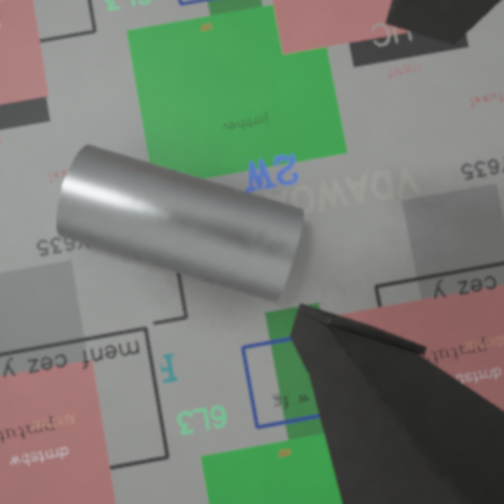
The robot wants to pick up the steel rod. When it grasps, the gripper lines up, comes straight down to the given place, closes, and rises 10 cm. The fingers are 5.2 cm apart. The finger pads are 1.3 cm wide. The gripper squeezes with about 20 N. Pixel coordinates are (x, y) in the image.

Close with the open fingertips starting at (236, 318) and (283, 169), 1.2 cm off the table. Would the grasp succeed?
Yes
